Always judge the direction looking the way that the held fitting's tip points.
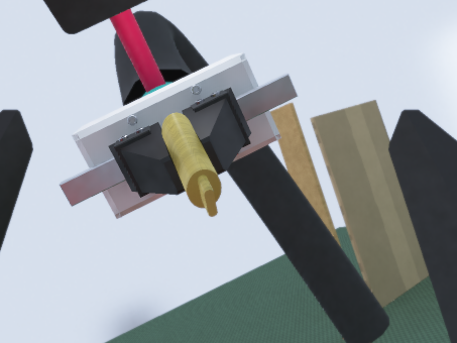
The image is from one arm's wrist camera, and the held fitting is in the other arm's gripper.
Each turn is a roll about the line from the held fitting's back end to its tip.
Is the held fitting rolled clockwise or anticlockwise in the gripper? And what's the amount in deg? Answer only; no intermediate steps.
anticlockwise, 11°
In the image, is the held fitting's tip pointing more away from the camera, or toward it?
toward
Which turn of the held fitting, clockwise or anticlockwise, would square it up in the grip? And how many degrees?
clockwise, 11°
